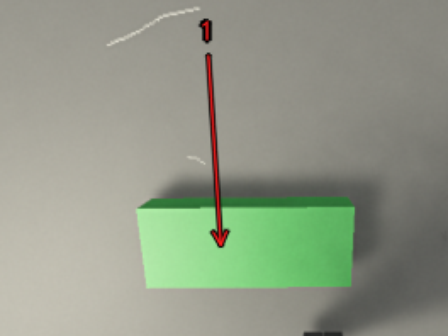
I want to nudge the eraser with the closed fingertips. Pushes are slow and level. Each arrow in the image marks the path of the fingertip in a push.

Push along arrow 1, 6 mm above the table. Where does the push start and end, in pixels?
From [208, 55] to [220, 245]

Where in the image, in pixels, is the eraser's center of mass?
[249, 241]

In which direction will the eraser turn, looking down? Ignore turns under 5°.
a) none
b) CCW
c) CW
b
